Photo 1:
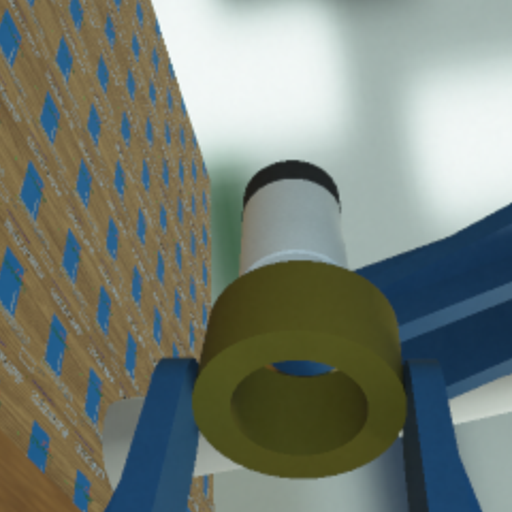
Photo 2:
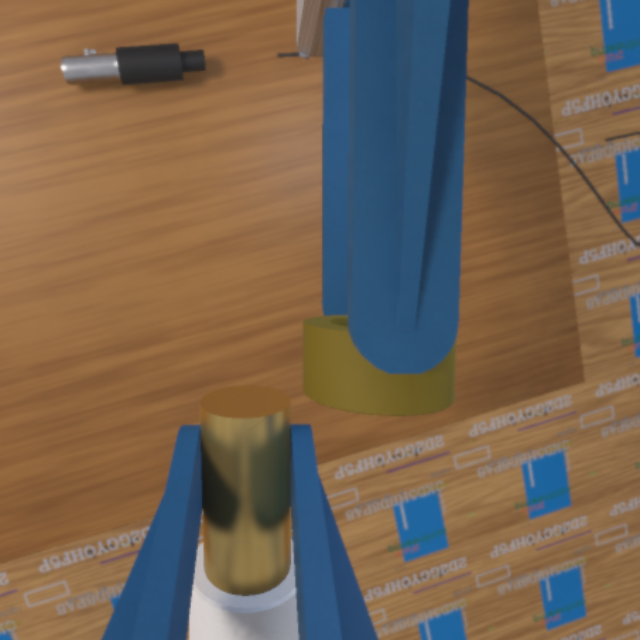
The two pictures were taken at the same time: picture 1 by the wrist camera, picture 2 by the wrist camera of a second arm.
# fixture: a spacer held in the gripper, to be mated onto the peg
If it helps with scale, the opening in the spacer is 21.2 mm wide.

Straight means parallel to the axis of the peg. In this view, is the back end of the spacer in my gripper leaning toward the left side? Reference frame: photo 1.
Yes
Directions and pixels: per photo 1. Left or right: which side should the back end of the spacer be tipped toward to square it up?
Right
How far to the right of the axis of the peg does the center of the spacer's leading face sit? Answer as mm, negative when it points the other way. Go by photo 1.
1.3
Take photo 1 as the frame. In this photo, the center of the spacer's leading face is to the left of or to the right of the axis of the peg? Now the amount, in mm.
right, 1.3 mm
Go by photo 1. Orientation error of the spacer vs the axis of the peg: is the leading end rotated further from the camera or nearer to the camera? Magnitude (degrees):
further, 1°
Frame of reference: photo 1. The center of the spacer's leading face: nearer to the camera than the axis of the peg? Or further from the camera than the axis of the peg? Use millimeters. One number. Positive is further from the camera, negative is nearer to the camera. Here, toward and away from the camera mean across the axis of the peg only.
-29.5
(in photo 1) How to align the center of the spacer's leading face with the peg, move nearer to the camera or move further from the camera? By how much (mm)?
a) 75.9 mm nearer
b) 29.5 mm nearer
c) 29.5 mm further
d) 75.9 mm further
c
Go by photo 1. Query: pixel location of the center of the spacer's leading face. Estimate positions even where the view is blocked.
[303, 334]
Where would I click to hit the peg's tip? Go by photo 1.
[300, 436]
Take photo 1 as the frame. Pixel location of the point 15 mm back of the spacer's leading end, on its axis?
[299, 405]
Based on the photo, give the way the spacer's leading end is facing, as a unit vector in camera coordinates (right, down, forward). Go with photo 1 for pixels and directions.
[0.01, -0.47, 0.88]
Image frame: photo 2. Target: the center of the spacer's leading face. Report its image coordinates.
[375, 392]
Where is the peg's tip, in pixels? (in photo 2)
[245, 400]
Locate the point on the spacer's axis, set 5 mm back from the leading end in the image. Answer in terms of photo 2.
[376, 370]
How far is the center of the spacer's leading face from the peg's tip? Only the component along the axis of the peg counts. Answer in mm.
1.9 mm
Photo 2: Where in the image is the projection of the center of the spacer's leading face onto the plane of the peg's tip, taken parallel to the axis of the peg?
[375, 400]
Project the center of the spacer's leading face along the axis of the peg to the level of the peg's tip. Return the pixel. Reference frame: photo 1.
[302, 325]
